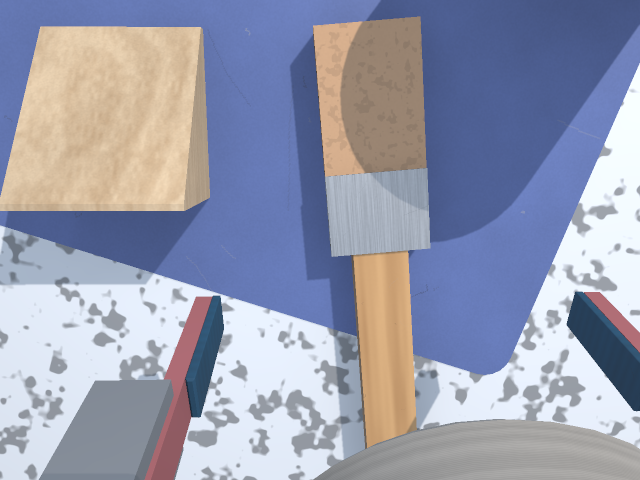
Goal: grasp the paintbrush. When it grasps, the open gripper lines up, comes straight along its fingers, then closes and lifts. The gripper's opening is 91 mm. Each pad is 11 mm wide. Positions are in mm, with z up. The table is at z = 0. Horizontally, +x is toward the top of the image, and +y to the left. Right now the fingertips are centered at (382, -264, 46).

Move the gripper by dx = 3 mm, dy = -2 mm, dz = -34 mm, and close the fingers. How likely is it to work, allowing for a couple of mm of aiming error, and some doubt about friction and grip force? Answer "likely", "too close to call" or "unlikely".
too close to call

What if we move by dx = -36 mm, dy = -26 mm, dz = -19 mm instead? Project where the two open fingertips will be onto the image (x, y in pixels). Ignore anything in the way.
(322, 398) and (609, 394)

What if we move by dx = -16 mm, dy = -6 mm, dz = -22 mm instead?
(257, 335) and (547, 332)

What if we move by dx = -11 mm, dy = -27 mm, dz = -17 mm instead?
(325, 327) and (627, 323)

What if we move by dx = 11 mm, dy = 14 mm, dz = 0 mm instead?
(166, 272) and (520, 268)
